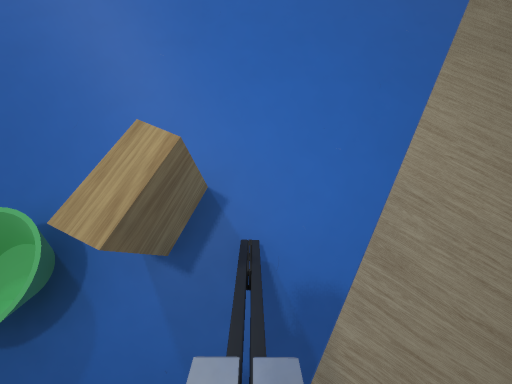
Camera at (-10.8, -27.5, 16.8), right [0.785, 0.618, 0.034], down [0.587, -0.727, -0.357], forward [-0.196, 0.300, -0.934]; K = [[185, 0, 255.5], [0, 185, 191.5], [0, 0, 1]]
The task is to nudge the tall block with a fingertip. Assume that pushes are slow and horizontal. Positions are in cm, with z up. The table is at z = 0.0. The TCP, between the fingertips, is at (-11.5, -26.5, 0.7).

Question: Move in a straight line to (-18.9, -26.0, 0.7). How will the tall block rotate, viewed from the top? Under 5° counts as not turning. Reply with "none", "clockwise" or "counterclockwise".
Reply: counterclockwise

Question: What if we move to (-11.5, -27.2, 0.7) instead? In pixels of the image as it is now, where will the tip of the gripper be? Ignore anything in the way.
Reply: (244, 254)

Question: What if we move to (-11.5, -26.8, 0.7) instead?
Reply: (247, 250)
